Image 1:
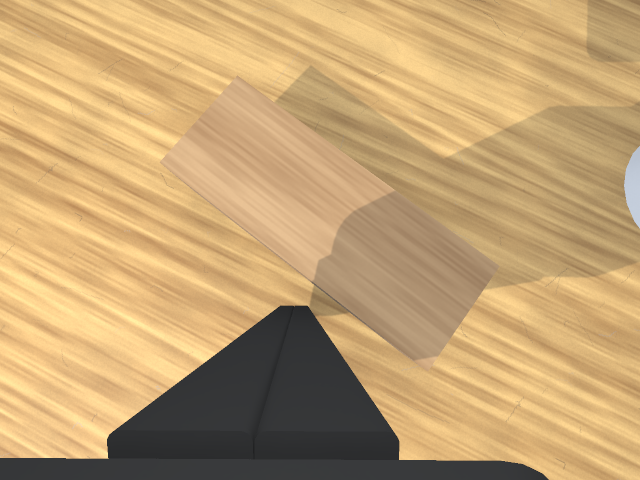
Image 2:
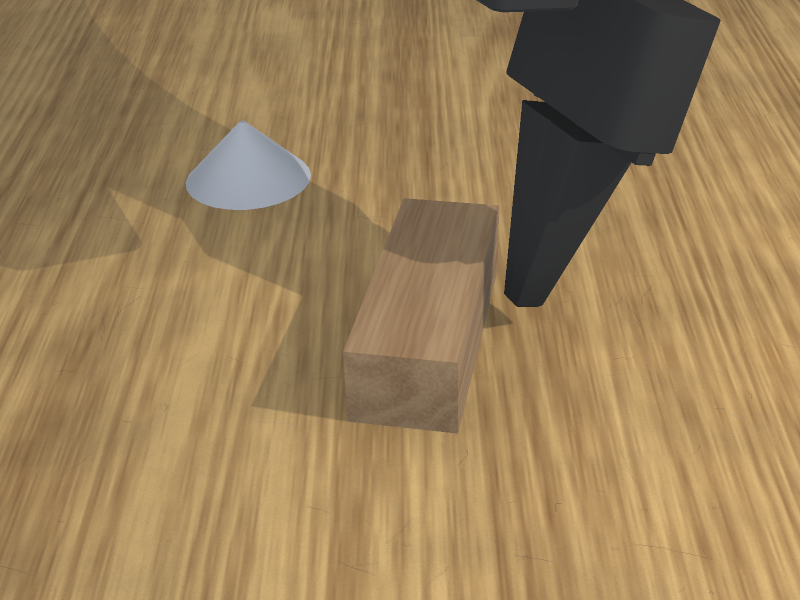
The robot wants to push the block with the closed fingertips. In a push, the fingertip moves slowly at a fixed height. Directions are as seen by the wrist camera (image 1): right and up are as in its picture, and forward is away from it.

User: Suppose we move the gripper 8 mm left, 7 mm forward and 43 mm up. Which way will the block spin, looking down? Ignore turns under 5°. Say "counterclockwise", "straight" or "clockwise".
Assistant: clockwise
